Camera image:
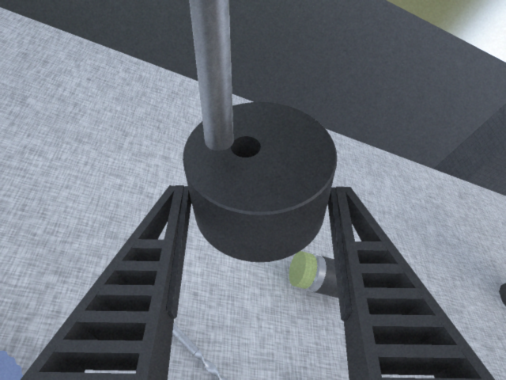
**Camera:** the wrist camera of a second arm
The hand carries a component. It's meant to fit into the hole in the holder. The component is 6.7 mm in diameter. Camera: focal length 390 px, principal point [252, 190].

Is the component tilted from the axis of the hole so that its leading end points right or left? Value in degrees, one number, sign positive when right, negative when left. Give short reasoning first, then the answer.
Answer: Leading end at [219, 142]
30 mm back along its center line: [210, 16]
If it were straight, that would be at [206, 18]
The difference has a component of 4.4 px right
At about 5.77 px/mm, that's 4.4 / 5.77 = 0.8 mm
Its tail end leans asin(0.8 / 30) = 2° that way, so its leading end points left
Final answer: -2
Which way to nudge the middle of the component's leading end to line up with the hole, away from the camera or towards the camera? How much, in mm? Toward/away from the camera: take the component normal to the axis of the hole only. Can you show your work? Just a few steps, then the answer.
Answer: Leading end at [219, 142], hole at [245, 146]
Gap along the axis ≈ 3.6 mm
Pushed straight in, it lands at [220, 153]
Its miss has a component of 5.0 px towards the camera
Scale that way ≈ 2.98 px/mm
Offset = 5.0 / 2.98 = 1.7 mm
Final answer: Away, 1.7 mm
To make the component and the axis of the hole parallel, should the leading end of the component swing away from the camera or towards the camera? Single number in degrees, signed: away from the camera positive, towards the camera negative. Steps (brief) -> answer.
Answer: Leading end at [219, 142]
30 mm back along its center line: [210, 16]
If it were straight, that would be at [206, 18]
The difference has a component of 2.2 px away from the camera
At about 2.93 px/mm, that's 2.2 / 2.93 = 0.8 mm
Its tail end leans asin(0.8 / 30) = 2° that way, so its leading end points towards the camera
Final answer: 2
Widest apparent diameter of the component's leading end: 23 px
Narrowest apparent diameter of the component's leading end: 16 px
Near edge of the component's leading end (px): [219, 150]
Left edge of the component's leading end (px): [207, 143]
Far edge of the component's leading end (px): [219, 134]
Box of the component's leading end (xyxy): [208, 135, 230, 150]
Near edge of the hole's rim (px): [246, 157]
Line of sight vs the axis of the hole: 45°
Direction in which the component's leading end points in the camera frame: [-0.01, 0.64, 0.77]
